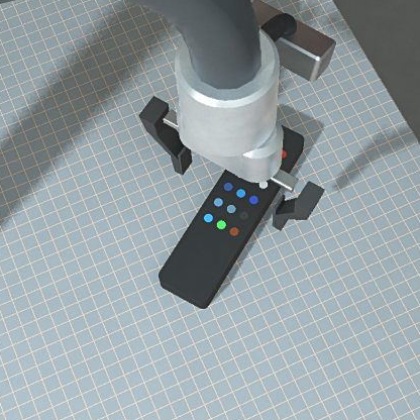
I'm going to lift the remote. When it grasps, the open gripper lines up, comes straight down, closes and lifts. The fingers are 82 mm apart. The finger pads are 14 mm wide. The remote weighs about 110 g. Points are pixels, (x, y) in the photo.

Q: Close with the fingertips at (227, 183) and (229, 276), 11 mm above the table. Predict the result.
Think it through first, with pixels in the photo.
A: Way in: a finger hits the remote at (235, 179).
Answer: A finger hits the remote on the way in.
